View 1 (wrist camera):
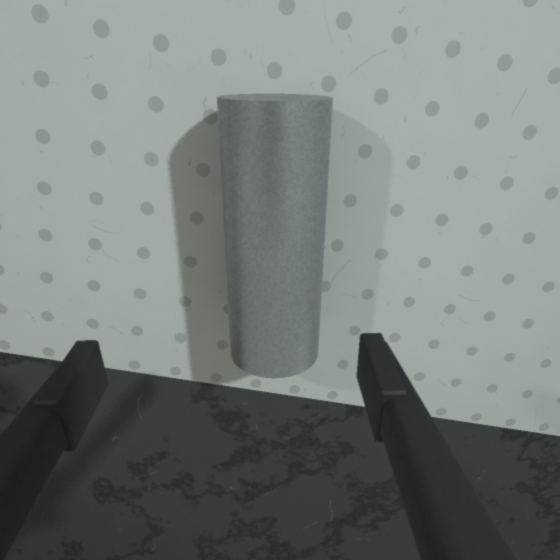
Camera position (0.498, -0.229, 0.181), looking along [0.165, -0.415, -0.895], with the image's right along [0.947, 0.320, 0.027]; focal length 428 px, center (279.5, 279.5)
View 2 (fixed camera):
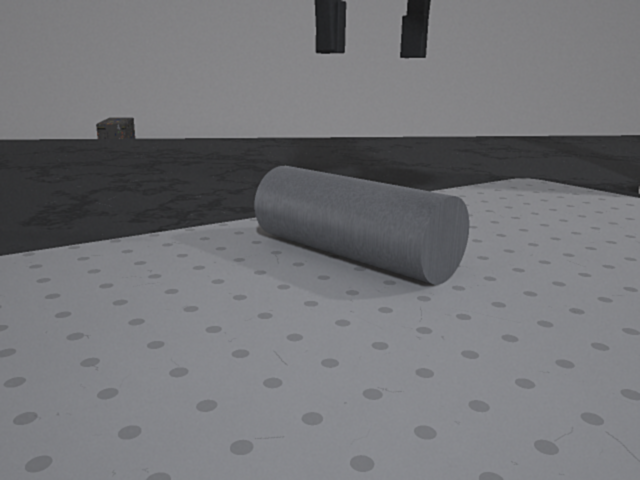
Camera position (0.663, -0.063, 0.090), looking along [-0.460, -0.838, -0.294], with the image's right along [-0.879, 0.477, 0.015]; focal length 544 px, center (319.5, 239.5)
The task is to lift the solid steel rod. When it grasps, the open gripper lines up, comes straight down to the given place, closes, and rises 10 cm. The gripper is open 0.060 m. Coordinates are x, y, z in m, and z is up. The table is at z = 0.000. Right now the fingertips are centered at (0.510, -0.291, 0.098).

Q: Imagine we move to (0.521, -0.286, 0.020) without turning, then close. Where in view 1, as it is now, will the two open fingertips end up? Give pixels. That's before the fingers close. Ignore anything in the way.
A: (200, 240) and (350, 237)

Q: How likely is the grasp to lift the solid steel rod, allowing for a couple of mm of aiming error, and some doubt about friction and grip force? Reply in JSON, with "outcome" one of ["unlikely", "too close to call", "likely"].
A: {"outcome": "too close to call"}

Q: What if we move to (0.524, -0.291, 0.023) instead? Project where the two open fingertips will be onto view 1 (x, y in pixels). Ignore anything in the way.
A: (205, 254) and (355, 251)

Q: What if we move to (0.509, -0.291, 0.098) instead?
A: (104, 362) and (357, 355)
